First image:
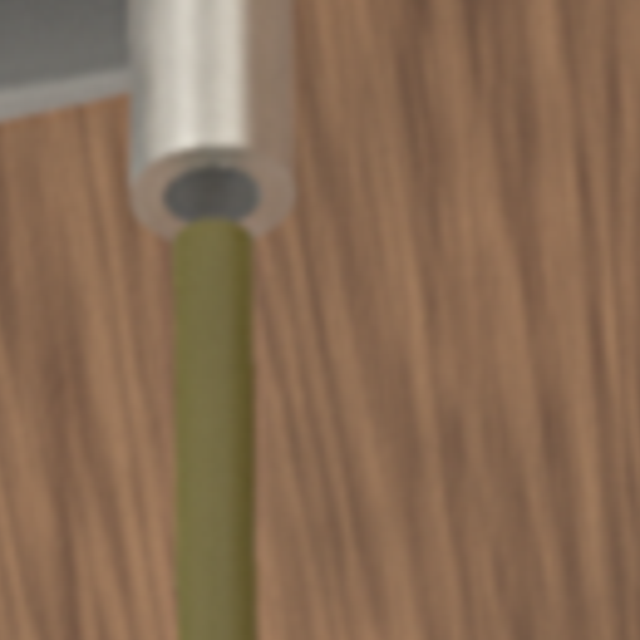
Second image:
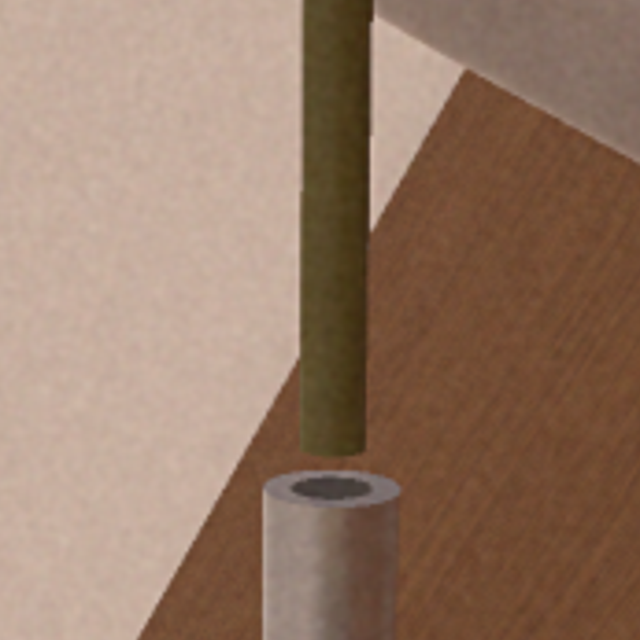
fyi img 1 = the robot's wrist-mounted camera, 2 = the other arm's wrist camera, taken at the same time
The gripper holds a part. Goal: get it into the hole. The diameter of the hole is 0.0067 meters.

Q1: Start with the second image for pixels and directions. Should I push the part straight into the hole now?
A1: Yes. It's lined up and straight, so slide it straight in.
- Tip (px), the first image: (213, 242)
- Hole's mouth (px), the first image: (212, 196)
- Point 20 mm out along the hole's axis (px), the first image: (215, 479)
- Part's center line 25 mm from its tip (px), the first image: (216, 599)
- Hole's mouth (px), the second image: (331, 488)
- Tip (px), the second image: (332, 448)
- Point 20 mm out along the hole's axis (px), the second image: (334, 241)
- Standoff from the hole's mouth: 0.0033 m
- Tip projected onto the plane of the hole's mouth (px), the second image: (331, 488)
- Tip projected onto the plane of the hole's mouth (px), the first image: (212, 196)
